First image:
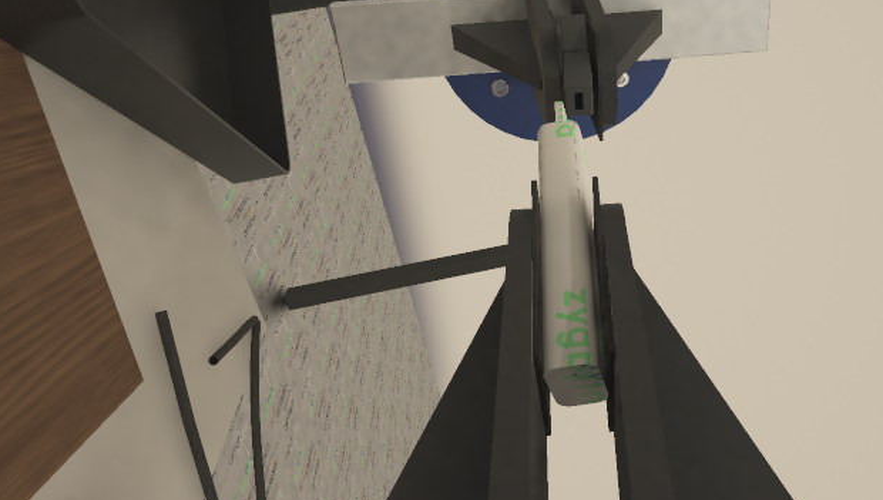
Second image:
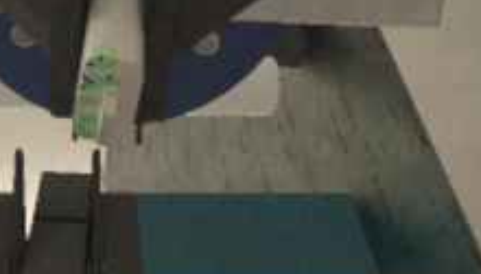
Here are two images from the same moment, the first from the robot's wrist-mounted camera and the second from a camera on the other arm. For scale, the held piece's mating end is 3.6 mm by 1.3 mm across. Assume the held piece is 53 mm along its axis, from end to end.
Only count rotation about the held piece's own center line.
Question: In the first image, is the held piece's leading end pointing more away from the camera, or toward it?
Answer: away
